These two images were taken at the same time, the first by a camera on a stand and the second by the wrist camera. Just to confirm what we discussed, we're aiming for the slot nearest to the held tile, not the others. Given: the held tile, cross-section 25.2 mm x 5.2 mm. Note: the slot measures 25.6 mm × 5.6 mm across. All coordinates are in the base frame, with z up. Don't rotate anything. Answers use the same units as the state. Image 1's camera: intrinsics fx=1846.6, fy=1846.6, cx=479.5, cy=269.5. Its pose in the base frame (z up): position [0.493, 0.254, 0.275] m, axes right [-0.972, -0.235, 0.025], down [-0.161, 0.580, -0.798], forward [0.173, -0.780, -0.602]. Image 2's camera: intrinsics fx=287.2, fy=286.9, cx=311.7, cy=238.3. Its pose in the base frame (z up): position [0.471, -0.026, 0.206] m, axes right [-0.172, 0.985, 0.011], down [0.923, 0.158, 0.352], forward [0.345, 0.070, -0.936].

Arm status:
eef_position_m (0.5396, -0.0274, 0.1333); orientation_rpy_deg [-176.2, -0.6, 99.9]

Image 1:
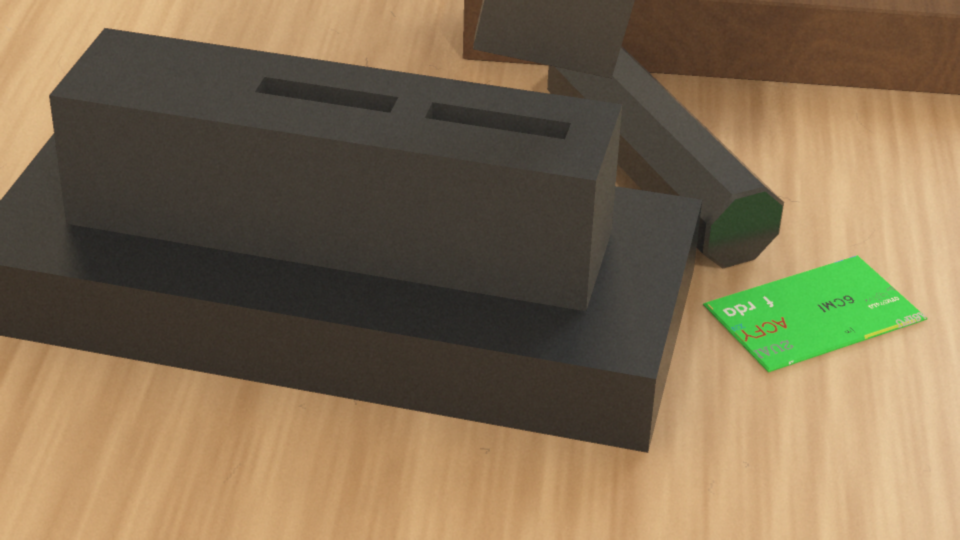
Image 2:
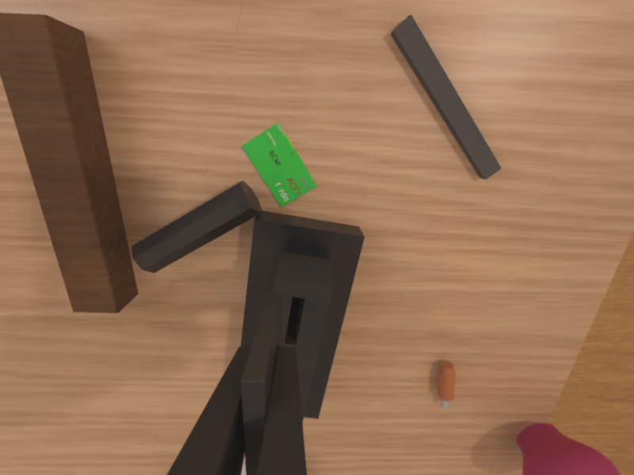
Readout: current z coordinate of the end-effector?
0.1333
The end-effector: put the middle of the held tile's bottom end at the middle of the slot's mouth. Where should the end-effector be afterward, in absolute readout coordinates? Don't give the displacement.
(0.5456, -0.0191, 0.1239)
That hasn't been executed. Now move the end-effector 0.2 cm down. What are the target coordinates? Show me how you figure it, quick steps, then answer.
Now at (0.5396, -0.0274, 0.1333)
Move by (0.0000, 0.0000, -0.0020)
x: 0.5396 + 0.0000 = 0.5396
y: -0.0274 + 0.0000 = -0.0274
z: 0.1333 - 0.0020 = 0.1313
=> (0.5396, -0.0274, 0.1313)
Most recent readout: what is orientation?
[-176.2, -0.6, 99.9]
